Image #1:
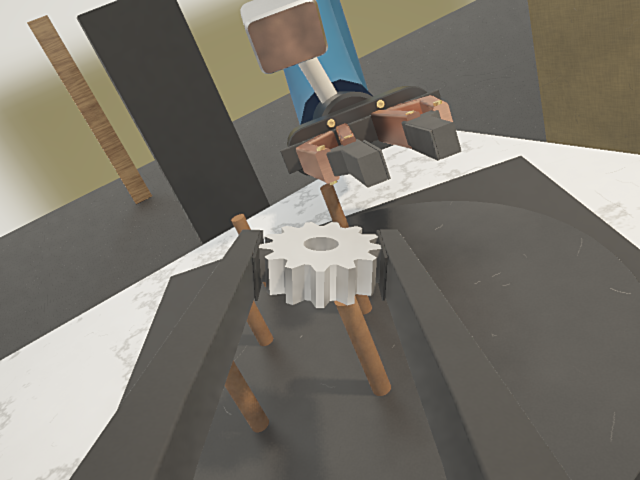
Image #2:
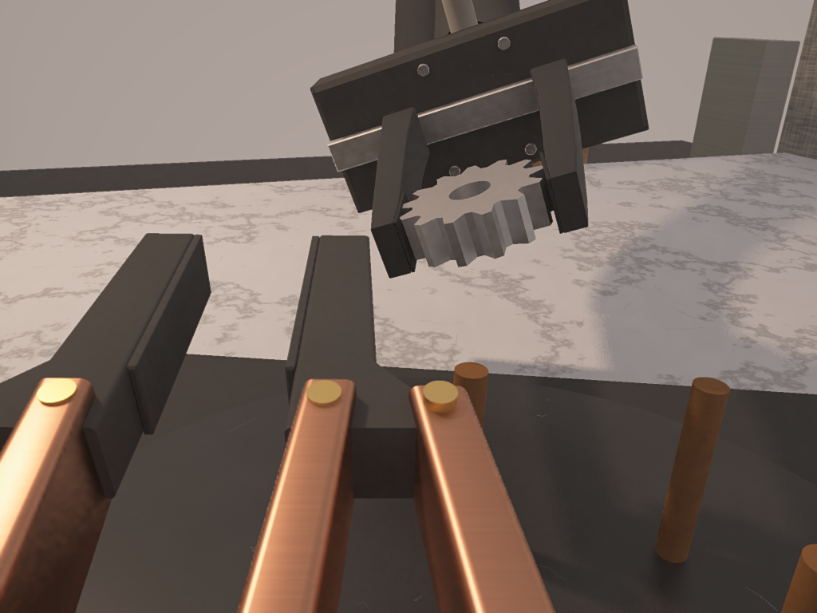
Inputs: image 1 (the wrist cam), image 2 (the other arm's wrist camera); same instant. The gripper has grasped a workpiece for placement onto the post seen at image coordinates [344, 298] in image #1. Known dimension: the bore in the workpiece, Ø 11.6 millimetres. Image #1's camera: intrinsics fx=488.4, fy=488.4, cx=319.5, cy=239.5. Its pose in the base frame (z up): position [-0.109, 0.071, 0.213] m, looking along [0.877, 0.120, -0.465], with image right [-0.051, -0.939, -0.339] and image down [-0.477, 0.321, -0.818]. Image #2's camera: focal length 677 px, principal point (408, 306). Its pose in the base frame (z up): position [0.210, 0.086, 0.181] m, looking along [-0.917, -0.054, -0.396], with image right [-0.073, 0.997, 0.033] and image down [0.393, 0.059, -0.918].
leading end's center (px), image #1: (321, 277)
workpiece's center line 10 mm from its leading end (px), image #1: (321, 250)
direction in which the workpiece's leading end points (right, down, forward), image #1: [0.00, 0.92, 0.39]
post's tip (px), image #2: (471, 370)
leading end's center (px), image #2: (481, 231)
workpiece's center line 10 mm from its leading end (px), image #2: (471, 197)
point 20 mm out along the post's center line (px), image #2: (477, 298)
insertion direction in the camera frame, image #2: [-0.03, 0.92, 0.40]
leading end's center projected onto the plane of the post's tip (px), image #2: (474, 328)
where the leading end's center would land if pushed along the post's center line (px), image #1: (348, 340)
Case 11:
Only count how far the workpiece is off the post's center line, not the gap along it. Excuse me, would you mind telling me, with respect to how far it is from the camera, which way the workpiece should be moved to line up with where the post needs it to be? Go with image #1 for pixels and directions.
Farther from the camera
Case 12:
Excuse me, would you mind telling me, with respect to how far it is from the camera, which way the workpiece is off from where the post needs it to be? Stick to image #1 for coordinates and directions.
Too near the camera
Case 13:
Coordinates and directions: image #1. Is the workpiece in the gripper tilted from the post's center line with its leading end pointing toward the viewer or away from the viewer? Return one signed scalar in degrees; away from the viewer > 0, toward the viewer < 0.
-3
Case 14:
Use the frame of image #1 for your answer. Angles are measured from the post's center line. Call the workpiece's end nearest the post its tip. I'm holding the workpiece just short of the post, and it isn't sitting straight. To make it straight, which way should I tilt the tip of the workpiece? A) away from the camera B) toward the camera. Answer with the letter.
A
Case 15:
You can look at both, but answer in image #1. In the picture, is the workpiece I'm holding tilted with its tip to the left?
Yes
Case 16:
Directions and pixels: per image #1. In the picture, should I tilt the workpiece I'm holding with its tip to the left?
No
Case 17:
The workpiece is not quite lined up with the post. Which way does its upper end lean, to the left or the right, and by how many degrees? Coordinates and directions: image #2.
To the left, 20°
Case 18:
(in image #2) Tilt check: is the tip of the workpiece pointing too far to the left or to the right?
right
